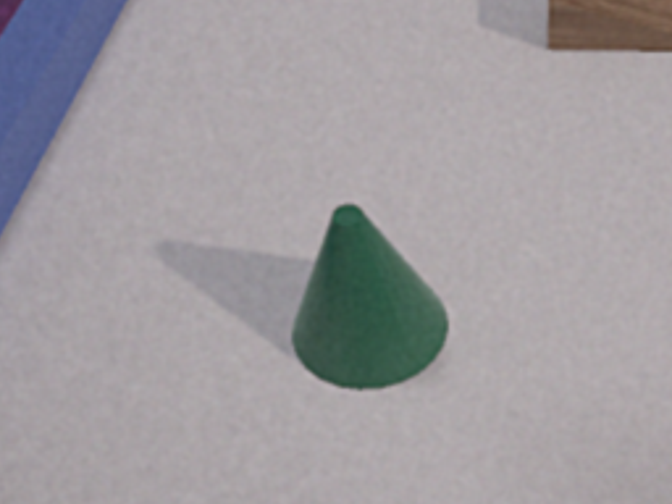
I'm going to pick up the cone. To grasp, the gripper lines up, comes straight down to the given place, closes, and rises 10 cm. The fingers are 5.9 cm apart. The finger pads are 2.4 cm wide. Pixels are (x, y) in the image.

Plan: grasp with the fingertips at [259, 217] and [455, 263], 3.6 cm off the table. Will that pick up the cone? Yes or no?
Yes
